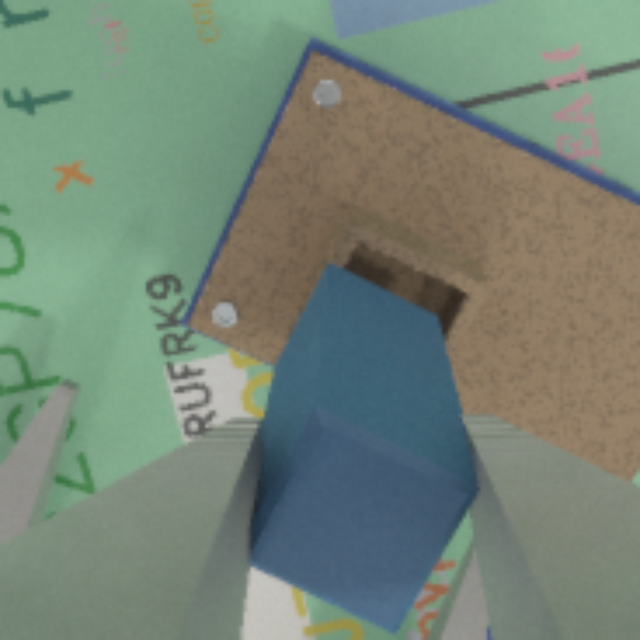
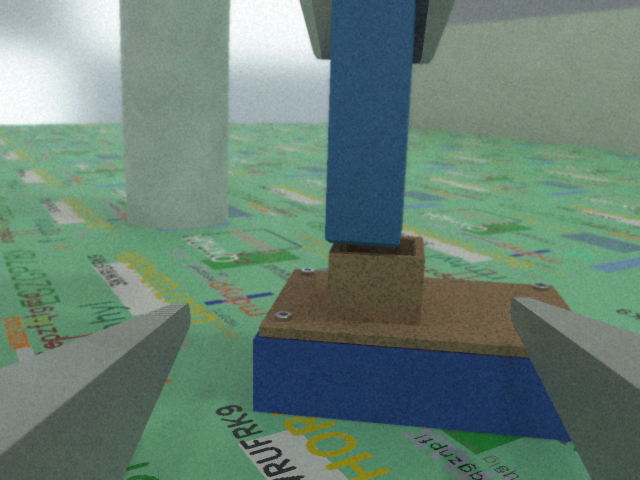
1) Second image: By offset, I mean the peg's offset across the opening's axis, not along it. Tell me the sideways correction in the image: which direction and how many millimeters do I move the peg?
Right, 3.8 mm

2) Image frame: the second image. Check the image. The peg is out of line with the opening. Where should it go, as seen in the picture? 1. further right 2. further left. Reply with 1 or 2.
1

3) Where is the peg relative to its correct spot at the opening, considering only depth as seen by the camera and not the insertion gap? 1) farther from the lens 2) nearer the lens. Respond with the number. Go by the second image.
2
